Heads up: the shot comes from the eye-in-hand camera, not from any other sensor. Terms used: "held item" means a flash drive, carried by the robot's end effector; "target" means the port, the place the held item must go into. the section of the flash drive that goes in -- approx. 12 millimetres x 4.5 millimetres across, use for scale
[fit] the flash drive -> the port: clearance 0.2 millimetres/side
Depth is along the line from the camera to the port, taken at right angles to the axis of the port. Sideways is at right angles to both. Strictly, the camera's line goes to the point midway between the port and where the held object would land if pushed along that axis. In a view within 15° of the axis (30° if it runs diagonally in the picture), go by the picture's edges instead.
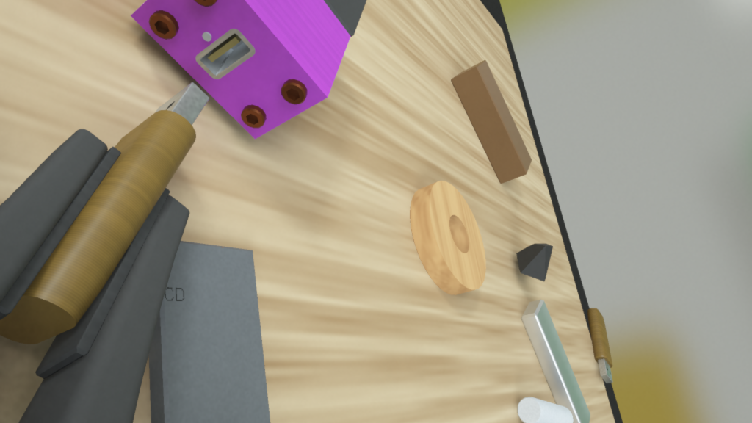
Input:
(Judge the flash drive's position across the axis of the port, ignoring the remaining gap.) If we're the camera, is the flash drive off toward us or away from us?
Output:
away from us
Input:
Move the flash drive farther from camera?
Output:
No
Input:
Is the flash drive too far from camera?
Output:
Yes
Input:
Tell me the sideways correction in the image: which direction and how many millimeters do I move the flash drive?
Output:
Right, 1.2 mm
